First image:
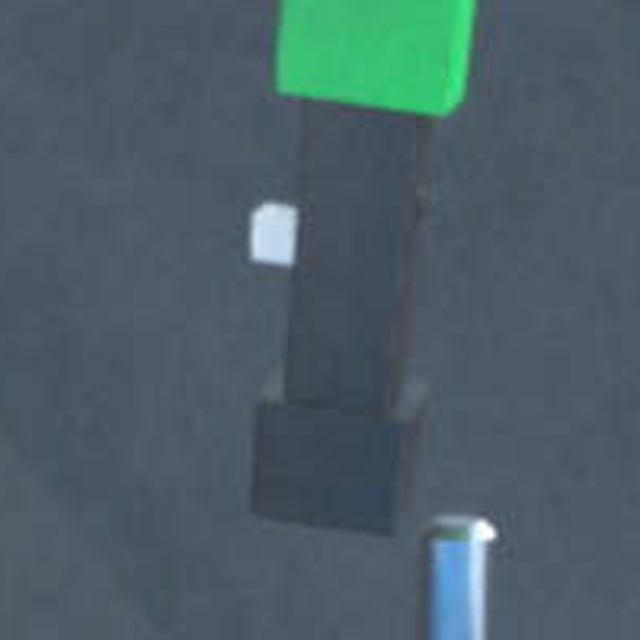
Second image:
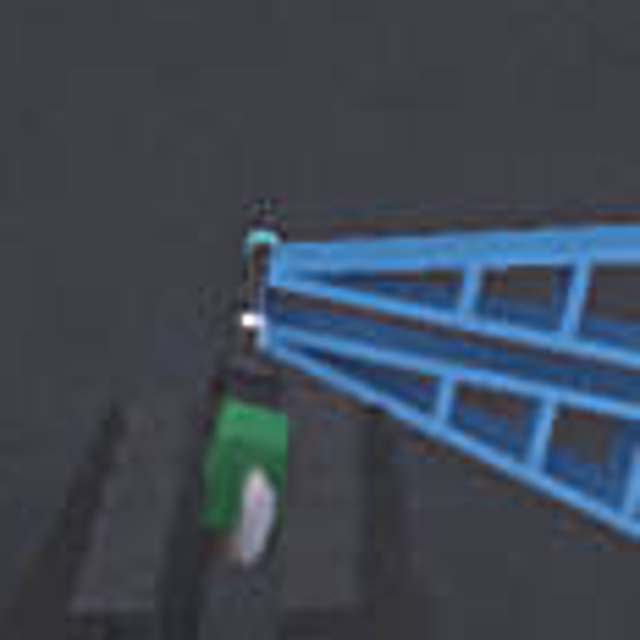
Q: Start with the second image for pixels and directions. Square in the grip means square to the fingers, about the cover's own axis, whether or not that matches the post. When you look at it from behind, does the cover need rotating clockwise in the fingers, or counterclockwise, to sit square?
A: counterclockwise
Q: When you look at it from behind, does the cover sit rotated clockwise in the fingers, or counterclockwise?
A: clockwise
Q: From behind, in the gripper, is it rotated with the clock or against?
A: with
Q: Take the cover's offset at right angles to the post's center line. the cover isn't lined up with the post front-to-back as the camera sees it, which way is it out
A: back, away from the camera
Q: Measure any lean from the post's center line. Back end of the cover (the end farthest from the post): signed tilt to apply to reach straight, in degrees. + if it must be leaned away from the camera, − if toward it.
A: 4.7°
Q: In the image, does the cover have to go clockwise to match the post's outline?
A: No.
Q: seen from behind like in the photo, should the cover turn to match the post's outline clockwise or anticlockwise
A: anticlockwise
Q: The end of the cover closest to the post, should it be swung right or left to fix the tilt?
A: It should be swung right.
